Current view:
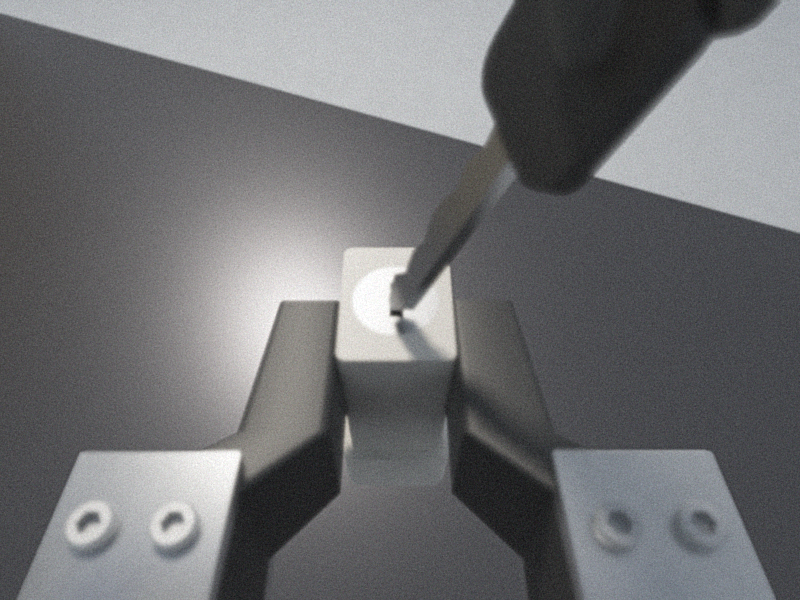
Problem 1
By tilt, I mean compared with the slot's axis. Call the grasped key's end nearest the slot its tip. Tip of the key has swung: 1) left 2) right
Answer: 1
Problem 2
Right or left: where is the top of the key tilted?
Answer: right
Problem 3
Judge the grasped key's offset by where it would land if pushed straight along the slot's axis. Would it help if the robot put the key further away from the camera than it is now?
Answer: Yes
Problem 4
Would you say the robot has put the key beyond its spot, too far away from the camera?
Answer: No
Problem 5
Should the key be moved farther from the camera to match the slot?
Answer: Yes
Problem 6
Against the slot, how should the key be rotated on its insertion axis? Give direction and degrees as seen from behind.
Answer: Clockwise 11°
